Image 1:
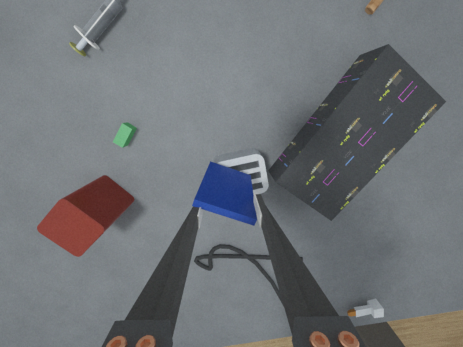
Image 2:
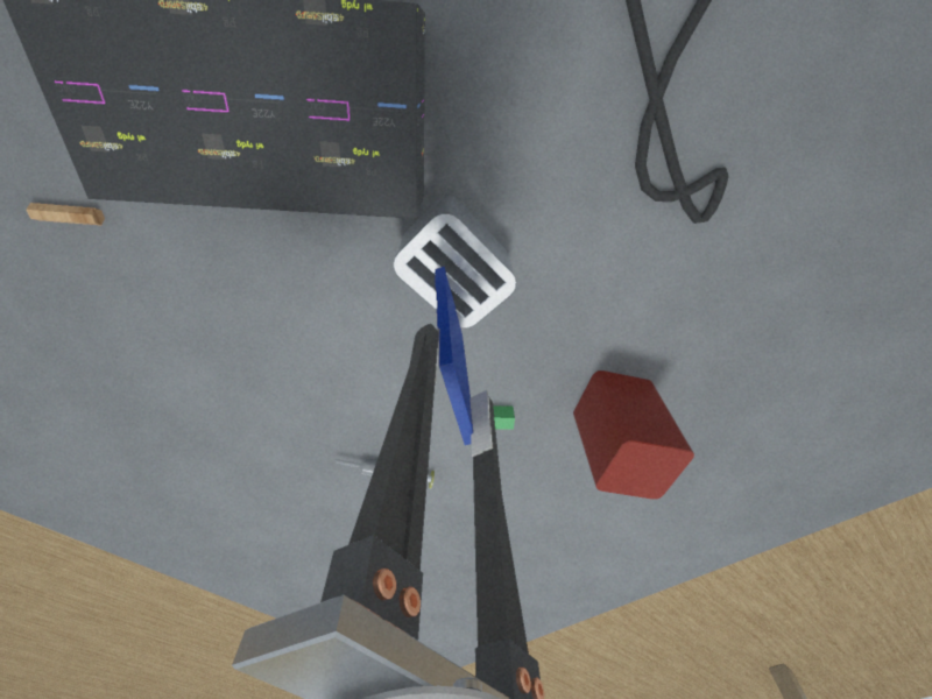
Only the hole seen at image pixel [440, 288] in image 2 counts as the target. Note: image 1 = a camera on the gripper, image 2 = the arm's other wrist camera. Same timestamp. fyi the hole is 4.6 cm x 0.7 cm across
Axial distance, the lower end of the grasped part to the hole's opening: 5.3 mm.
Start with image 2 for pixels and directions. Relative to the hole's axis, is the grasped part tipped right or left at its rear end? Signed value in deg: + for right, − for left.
4.0
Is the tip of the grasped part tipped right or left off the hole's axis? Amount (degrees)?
left, 4.0°
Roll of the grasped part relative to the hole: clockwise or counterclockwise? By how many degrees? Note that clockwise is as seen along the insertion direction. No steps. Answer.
clockwise, 31.8°
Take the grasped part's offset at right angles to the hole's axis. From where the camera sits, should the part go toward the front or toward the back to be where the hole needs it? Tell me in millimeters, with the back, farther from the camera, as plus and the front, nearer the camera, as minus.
-6.2 mm
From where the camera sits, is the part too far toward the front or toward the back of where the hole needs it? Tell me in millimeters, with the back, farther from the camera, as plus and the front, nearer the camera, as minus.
+6.2 mm
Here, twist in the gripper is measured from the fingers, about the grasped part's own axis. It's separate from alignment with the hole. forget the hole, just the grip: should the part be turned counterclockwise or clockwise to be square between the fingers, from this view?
counterclockwise
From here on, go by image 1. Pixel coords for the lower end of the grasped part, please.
(229,170)
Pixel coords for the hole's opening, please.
(237,168)
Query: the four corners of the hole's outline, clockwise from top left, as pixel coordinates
(215,170), (258,160), (259,167), (217,176)
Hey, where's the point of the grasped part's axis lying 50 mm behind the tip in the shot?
(227,190)
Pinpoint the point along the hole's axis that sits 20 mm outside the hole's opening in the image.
(238,174)
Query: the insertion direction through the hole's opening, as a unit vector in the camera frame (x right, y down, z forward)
[-0.02, -0.32, 0.95]
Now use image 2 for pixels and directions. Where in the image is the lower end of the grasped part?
(449,303)
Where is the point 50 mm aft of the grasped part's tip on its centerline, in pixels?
(454,355)
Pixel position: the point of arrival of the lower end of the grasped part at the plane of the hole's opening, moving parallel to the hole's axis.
(449,298)
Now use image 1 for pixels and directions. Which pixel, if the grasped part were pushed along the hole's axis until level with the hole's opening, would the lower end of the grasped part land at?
(229,169)
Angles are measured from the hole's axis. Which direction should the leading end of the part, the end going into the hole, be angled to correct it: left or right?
left
